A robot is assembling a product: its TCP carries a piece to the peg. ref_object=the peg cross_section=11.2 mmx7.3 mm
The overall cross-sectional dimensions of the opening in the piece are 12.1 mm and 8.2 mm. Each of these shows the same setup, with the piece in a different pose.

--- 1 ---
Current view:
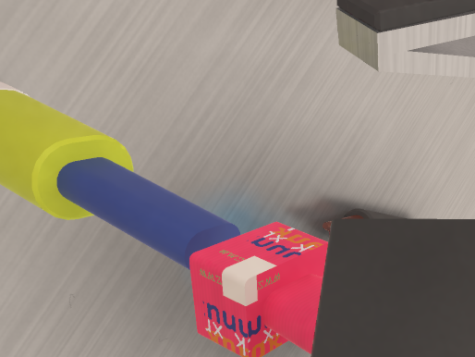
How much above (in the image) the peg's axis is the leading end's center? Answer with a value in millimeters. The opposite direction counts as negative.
-1.9
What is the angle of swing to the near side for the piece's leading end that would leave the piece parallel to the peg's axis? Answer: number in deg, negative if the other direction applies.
+3
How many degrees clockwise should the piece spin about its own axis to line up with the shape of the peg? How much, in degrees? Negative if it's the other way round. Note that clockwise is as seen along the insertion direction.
+2

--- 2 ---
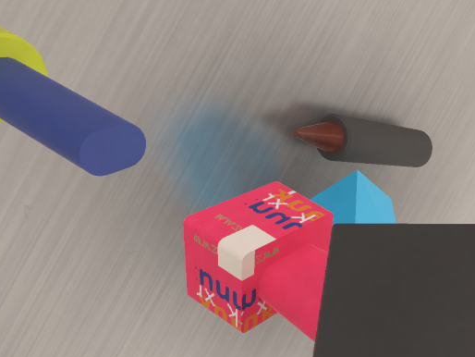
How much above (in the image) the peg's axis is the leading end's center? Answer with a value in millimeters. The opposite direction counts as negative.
-2.2
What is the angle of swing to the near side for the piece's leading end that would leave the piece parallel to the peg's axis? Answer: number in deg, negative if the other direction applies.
-2
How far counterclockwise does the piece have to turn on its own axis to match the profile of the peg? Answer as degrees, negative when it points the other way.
+2

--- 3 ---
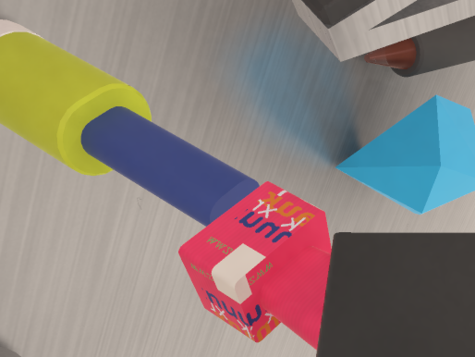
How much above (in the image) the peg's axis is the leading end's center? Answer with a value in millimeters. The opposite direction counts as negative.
-5.1
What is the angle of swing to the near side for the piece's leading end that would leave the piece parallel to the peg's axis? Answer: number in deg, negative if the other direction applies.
+1
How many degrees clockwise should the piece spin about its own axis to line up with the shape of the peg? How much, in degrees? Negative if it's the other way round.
-2

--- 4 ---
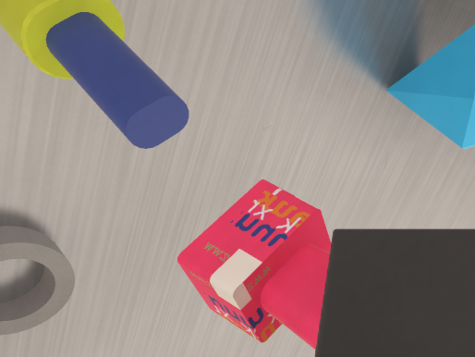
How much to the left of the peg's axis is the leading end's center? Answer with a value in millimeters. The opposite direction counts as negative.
+4.1
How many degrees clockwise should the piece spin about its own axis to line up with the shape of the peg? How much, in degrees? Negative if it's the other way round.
-4

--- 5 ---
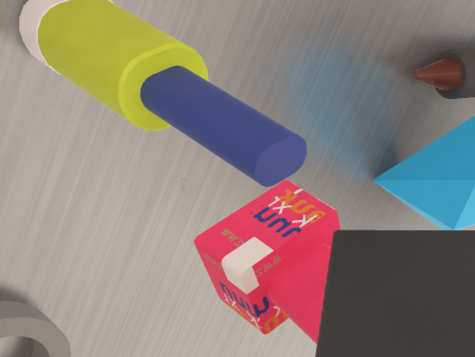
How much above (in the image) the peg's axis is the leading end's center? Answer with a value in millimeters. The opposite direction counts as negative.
-13.0
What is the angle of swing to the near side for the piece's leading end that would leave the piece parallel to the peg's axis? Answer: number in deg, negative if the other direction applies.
+3
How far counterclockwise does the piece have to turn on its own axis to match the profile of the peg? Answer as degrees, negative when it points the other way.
-3

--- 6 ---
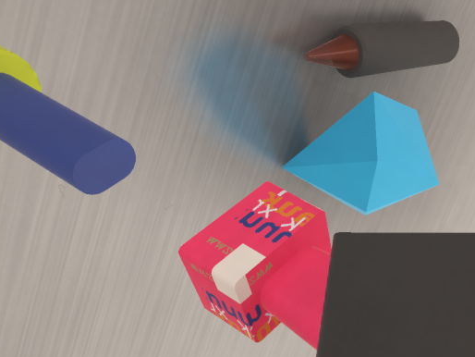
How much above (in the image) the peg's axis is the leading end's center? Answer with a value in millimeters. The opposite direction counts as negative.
0.0
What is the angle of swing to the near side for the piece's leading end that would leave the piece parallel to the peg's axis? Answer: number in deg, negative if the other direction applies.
0
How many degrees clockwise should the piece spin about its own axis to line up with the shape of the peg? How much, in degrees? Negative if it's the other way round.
0

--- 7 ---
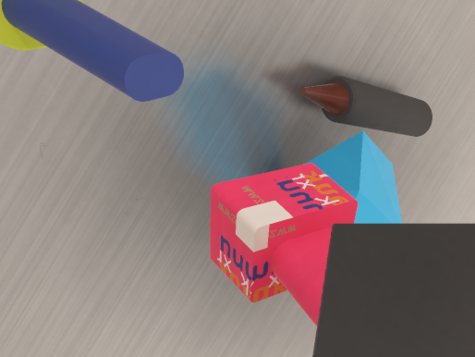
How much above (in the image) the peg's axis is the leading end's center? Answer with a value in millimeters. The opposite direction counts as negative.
-9.1
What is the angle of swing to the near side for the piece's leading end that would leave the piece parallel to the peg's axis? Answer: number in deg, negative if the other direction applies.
+7
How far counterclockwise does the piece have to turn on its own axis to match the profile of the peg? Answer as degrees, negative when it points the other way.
+1

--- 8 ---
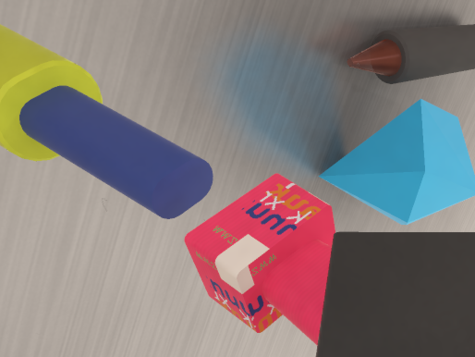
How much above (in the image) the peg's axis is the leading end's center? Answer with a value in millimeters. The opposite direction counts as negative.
-1.5
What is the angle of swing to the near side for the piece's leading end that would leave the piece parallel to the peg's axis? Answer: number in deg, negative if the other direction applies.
+1
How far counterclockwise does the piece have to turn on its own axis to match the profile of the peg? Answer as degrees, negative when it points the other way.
0
